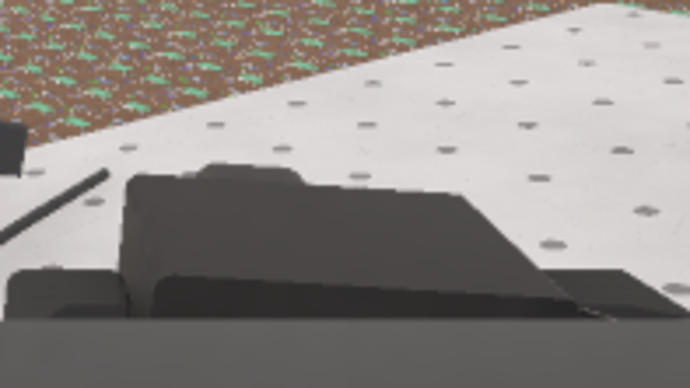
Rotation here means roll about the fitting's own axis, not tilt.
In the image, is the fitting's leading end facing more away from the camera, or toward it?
Away
